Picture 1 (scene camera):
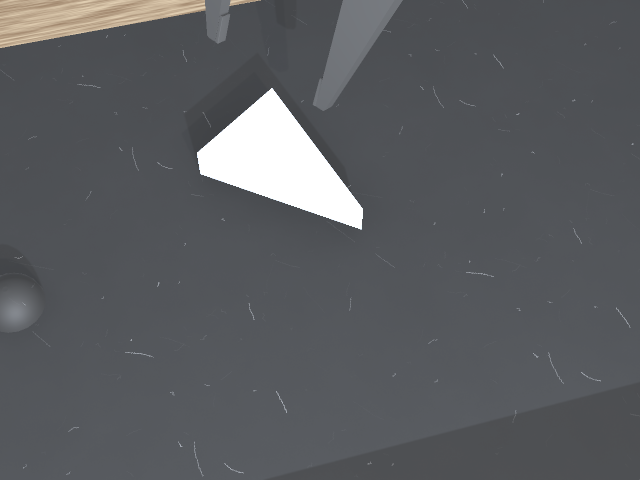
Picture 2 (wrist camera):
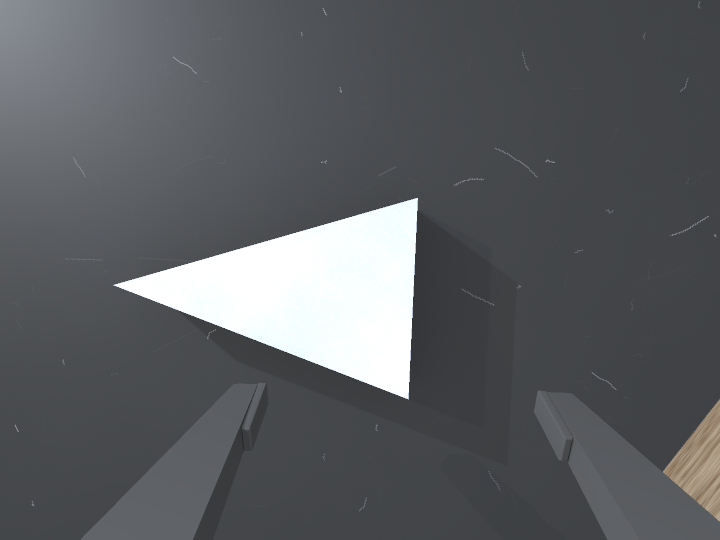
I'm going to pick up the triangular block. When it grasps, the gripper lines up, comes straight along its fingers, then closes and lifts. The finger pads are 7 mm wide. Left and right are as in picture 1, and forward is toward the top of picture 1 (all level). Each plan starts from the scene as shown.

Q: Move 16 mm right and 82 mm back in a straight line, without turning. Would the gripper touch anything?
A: No

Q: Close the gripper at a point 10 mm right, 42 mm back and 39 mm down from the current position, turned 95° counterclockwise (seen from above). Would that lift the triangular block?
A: Yes.

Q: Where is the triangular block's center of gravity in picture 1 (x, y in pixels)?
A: (276, 159)

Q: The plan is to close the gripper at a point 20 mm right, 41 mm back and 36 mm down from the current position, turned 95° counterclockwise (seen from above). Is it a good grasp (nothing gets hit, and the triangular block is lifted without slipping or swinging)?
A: Yes.

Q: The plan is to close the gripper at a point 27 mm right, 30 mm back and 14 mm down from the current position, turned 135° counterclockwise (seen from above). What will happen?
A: The fingers miss it, and close on air.

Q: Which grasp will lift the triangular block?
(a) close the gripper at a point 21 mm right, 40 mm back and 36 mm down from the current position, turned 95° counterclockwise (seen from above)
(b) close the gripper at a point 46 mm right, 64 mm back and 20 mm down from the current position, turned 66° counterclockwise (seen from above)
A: (a)
